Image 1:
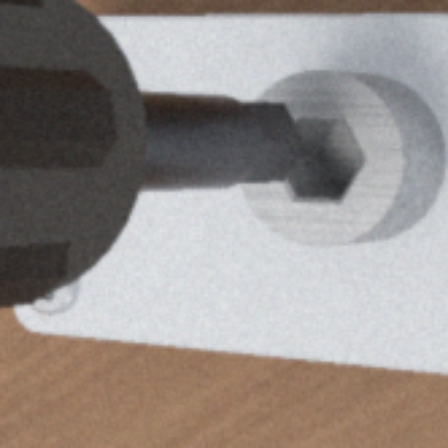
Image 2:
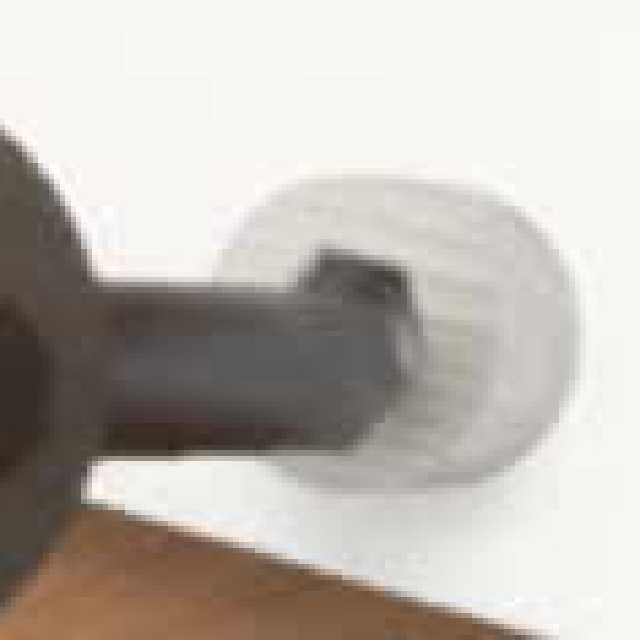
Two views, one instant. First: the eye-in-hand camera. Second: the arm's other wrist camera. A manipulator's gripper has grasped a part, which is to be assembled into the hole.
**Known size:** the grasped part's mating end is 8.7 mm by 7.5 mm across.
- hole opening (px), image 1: (317, 158)
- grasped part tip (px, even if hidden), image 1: (265, 142)
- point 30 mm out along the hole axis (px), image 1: (172, 159)
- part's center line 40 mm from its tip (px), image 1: (48, 140)
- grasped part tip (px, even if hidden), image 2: (334, 370)
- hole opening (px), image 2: (344, 332)
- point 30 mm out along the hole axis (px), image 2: (67, 325)
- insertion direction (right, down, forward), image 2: [0.61, 0.02, 0.79]
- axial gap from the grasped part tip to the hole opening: 6.0 mm
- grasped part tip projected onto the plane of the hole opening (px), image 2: (383, 370)
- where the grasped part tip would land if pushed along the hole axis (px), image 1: (291, 142)
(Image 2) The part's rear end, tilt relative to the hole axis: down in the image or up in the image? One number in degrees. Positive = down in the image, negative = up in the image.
0
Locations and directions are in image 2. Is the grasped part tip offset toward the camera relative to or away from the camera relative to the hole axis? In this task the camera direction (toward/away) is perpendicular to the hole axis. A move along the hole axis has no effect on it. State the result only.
toward
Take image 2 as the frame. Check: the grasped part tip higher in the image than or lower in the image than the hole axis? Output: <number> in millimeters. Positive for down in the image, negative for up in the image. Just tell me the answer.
+2.0
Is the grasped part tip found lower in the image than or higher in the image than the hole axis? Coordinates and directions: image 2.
lower
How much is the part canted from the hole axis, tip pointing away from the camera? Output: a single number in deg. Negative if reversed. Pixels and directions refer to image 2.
0
